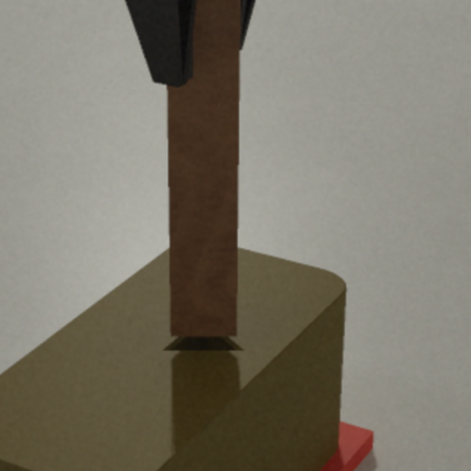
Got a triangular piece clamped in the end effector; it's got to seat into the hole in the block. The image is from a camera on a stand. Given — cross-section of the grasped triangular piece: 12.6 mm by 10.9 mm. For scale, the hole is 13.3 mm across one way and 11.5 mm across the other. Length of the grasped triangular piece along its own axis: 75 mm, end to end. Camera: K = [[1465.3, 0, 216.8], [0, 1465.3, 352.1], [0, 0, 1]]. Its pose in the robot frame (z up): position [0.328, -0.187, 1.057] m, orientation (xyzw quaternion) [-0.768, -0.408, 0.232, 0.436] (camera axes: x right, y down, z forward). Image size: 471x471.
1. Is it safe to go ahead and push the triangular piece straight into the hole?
Yes. It's lined up and straight, so slide it straight in.

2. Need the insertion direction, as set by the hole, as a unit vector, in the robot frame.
[0.00, 0.00, -1.00]

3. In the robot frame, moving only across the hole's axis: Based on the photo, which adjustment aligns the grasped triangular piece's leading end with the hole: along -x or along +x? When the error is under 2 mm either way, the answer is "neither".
neither

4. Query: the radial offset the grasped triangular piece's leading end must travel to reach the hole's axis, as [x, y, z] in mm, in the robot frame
[0.1, -0.2, 0.0]

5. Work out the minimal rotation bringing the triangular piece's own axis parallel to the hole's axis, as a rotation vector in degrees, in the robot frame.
[0, 0, 0]
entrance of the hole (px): x=203, y=338
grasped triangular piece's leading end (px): x=203, y=326
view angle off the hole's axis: 60°
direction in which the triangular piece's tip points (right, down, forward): [0.00, 0.86, 0.51]
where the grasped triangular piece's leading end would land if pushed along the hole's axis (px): x=203, y=338
